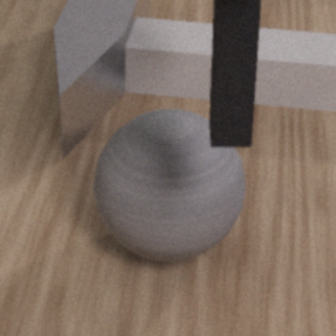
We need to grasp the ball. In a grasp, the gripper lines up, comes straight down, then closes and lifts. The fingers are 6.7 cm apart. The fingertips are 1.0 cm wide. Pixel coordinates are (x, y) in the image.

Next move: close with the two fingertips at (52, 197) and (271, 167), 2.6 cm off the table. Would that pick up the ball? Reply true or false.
true
